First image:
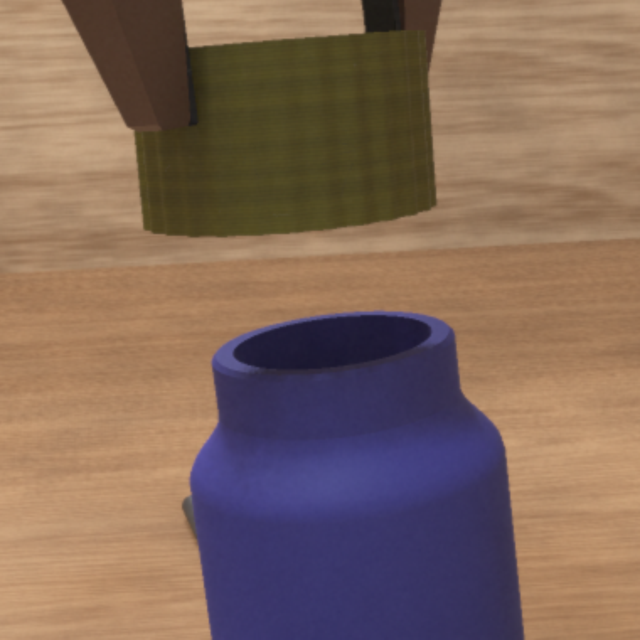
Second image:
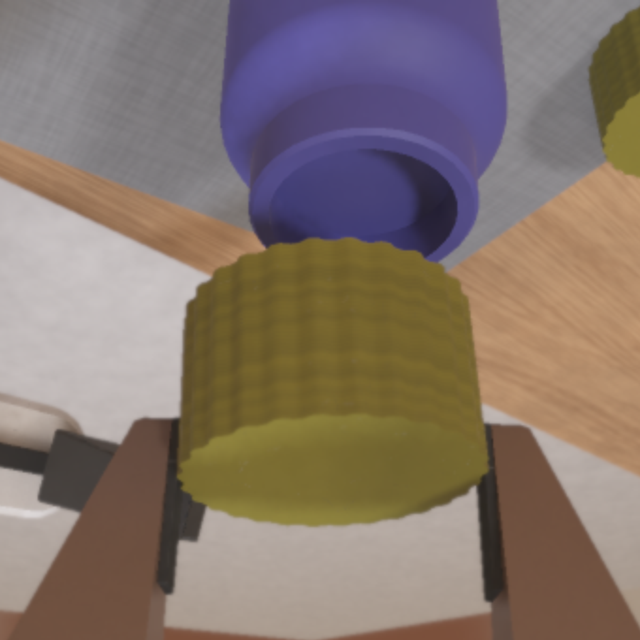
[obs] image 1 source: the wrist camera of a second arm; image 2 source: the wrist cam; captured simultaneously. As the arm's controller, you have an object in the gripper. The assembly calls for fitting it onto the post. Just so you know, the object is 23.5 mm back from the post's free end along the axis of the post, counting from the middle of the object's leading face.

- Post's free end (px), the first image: (332, 340)
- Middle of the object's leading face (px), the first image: (290, 214)
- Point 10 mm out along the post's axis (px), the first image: (325, 284)
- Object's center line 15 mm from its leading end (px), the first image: (282, 124)
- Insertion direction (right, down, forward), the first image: [0.12, 0.98, 0.15]
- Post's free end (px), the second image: (362, 218)
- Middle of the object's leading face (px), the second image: (326, 326)
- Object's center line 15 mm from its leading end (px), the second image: (329, 404)
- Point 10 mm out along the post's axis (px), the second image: (362, 263)
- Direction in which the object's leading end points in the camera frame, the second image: [-0.02, -0.92, 0.39]
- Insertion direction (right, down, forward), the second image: [0.02, -0.92, 0.40]
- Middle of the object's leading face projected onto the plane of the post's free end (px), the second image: (327, 217)
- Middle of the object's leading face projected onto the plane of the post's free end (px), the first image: (307, 350)

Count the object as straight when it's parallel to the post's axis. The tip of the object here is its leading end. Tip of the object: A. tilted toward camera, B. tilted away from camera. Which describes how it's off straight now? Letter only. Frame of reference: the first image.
A

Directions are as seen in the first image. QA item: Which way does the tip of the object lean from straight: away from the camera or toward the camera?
The tip leans 2° toward the camera.

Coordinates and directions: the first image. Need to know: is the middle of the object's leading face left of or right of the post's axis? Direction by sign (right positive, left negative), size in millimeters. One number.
-4.5

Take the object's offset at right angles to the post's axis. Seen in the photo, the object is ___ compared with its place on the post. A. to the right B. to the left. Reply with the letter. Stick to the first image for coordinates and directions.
B

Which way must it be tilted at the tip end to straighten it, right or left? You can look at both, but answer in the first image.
right

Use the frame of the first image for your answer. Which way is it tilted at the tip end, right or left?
left

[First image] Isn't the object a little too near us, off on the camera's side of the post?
Yes
